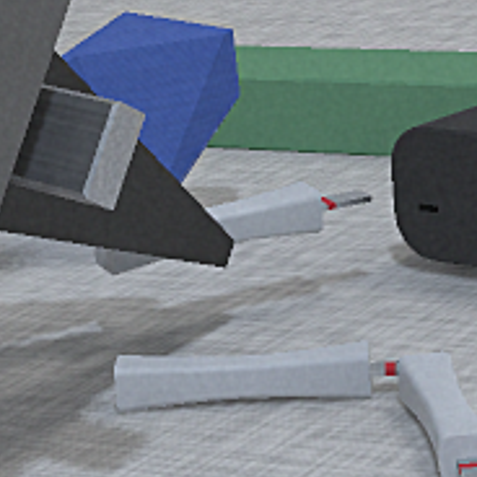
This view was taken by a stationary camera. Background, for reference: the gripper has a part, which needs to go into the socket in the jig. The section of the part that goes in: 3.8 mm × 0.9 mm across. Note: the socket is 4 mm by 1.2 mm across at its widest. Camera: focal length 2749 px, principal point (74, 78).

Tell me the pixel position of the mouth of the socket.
(428, 208)
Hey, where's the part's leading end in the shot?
(366, 195)
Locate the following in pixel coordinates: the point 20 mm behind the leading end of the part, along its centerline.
(254, 218)
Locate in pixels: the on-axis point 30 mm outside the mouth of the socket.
(305, 254)
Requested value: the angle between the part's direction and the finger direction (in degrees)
37
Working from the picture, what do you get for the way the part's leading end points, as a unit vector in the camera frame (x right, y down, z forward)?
[0.91, -0.16, 0.38]
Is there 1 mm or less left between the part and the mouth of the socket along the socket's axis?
No
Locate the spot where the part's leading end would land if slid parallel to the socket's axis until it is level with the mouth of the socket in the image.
(409, 180)
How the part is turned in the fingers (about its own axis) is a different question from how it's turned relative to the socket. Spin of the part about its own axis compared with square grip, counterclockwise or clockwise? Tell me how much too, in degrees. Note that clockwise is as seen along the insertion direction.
Unclear from this view: somewhere between 15° clockwise and 20° counterclockwise. I'd look again from closer, or from another side.
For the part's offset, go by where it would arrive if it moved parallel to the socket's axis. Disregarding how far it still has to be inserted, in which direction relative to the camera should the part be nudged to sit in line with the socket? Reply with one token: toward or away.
toward
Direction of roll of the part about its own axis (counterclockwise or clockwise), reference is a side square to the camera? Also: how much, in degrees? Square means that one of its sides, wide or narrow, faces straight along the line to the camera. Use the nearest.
Hard to tell from this view: probably between 45° clockwise and 11° clockwise. A closer look or another angle would help.
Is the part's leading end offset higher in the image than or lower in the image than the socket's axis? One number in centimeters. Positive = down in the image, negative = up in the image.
-0.53
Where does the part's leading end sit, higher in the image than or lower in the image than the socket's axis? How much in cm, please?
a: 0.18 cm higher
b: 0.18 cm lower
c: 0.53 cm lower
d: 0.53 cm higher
d
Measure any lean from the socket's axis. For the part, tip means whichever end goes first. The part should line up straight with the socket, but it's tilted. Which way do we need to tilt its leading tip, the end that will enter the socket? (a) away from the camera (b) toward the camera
a
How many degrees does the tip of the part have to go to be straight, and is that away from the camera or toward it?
19°, away from the camera
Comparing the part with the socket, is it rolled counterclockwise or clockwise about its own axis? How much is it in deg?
Hard to tell from this view: somewhere between 34° clockwise and 0°. A closer look or another angle would help.
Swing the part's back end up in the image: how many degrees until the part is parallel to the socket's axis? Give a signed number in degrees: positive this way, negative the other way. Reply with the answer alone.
-7
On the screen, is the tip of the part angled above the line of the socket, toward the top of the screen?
No
